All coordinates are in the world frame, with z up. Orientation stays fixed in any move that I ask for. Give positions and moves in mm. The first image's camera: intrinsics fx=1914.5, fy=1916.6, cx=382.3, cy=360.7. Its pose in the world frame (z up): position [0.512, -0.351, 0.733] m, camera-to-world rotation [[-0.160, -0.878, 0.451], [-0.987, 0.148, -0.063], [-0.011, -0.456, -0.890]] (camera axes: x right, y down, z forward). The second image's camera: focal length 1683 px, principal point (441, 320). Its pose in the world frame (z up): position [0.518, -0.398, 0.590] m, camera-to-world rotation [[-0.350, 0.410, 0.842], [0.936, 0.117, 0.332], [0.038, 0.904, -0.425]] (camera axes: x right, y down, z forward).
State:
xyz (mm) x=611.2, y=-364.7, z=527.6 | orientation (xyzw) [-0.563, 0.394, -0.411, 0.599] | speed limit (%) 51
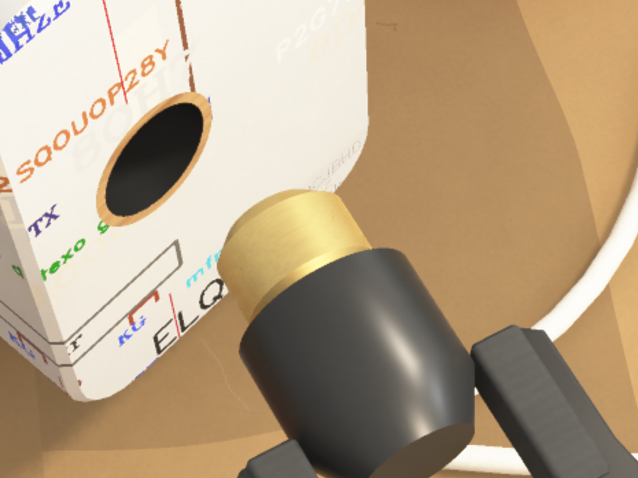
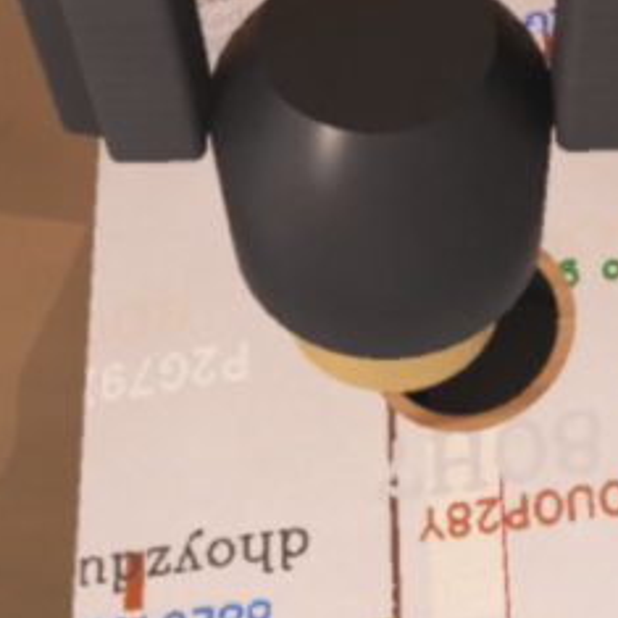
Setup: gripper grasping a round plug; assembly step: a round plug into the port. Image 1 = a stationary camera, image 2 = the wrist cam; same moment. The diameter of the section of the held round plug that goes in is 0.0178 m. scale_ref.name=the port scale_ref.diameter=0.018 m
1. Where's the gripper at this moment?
x=611.2, y=-364.7, z=527.6

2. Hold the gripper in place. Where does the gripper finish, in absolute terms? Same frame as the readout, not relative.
x=611.2, y=-364.7, z=527.6

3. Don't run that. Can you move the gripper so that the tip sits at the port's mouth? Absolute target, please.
x=627.4, y=-351.2, z=520.3
